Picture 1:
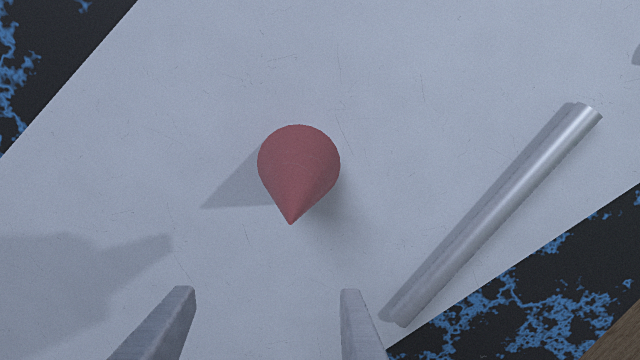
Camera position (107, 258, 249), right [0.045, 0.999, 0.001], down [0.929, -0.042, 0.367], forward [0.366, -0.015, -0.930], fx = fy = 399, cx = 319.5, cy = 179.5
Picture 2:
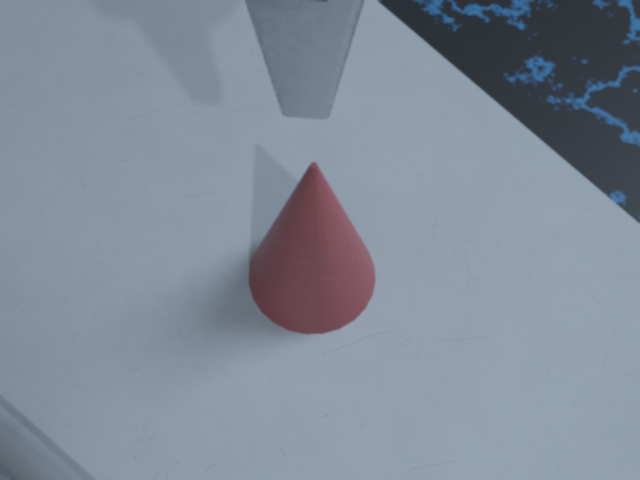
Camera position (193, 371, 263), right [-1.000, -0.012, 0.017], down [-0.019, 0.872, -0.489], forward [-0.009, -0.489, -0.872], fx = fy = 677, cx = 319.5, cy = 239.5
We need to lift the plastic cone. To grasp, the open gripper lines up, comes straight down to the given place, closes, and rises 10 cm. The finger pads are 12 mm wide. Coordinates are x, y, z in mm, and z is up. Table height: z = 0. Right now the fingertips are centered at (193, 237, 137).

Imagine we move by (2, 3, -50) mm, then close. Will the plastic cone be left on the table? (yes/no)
yes

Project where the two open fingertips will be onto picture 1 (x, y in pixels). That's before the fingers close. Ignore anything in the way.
(233, 231) and (340, 233)
